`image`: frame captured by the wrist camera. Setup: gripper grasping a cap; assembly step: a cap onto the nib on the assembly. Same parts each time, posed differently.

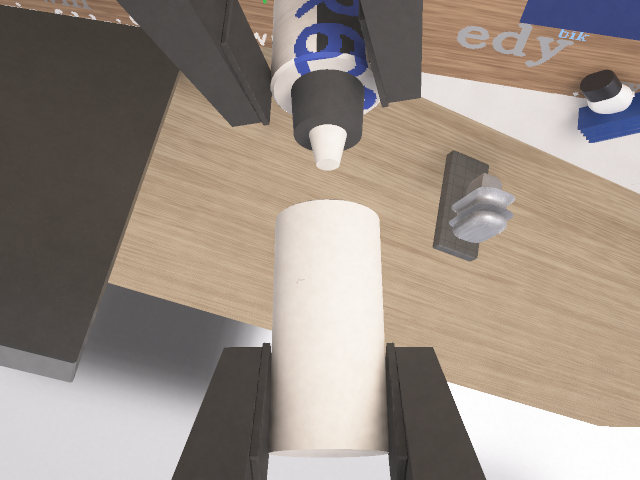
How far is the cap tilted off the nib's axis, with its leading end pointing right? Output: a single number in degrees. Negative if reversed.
0
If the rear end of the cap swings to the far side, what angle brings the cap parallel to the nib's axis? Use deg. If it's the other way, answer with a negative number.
0
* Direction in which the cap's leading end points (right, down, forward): [0.00, -0.92, 0.39]

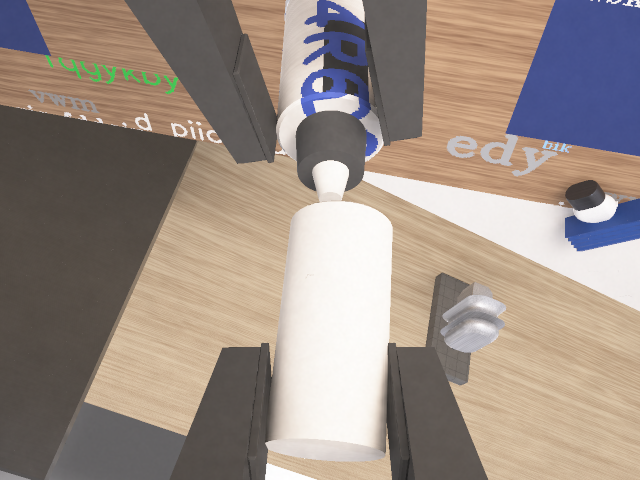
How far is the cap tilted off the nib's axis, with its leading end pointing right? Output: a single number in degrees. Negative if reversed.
+4
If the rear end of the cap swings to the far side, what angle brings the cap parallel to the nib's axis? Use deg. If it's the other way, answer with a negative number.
-6
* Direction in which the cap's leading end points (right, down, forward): [0.08, -0.88, 0.47]

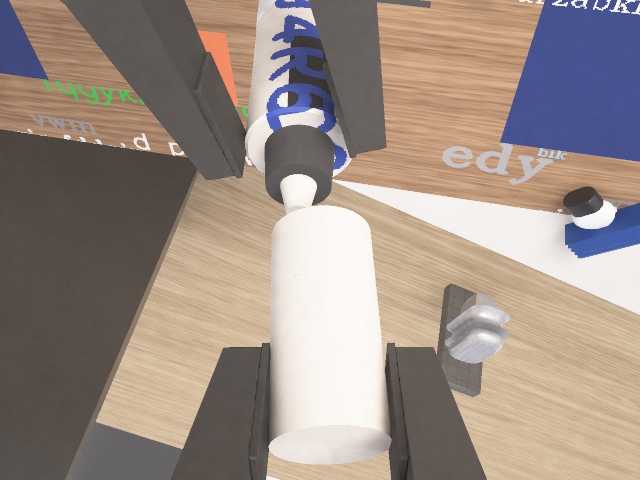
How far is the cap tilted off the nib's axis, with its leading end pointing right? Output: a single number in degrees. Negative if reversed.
-2
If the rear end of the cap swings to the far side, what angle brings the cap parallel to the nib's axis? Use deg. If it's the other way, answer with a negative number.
+1
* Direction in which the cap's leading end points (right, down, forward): [-0.04, -0.81, 0.59]

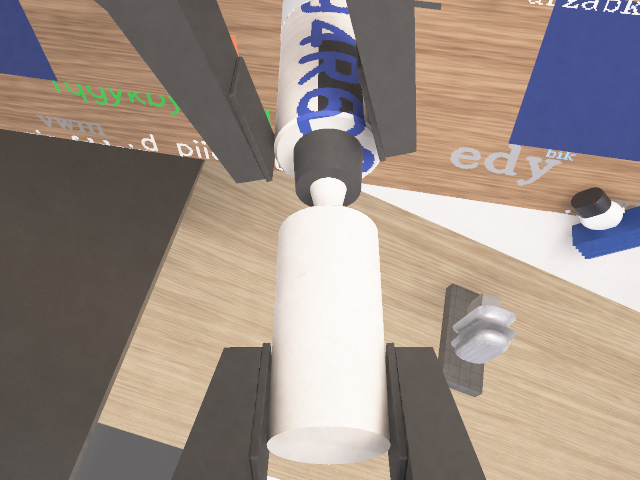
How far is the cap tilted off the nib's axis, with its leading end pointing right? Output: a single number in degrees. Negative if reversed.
0
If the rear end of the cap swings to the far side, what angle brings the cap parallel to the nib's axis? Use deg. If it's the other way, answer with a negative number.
0
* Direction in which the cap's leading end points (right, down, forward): [0.00, -0.81, 0.58]

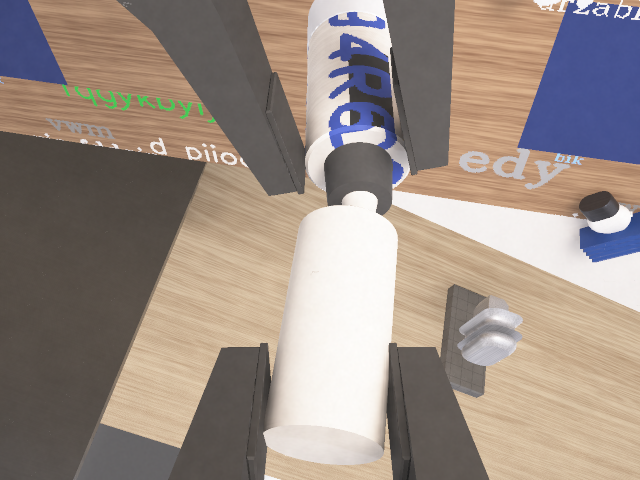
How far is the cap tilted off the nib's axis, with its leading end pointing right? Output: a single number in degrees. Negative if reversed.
+7
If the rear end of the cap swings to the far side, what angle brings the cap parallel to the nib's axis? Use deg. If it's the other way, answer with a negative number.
0
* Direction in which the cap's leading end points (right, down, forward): [0.12, -0.81, 0.57]

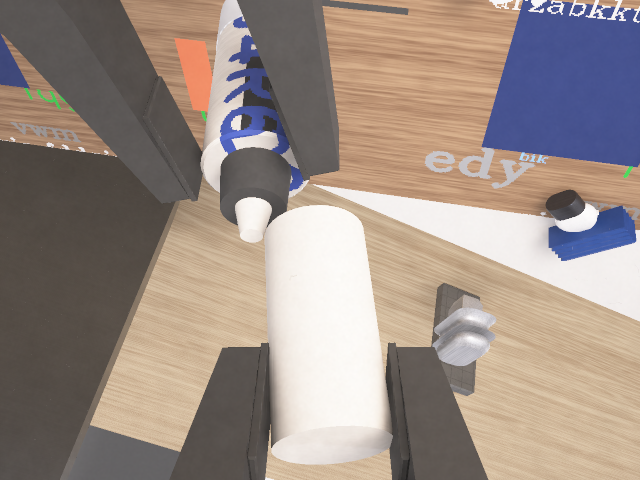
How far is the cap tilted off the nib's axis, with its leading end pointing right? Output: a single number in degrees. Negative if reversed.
-4
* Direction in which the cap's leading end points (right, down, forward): [-0.08, -0.81, 0.57]
